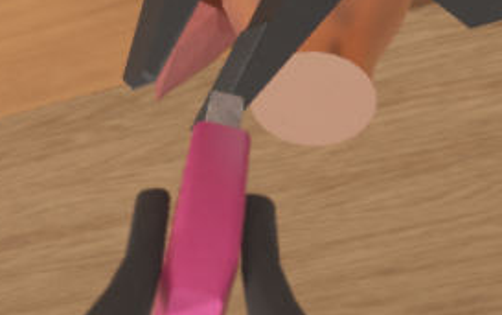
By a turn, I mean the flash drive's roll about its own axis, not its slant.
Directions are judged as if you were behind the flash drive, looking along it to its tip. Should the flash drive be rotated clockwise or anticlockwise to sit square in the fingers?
anticlockwise

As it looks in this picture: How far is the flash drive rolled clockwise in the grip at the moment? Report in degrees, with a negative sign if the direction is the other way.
+10
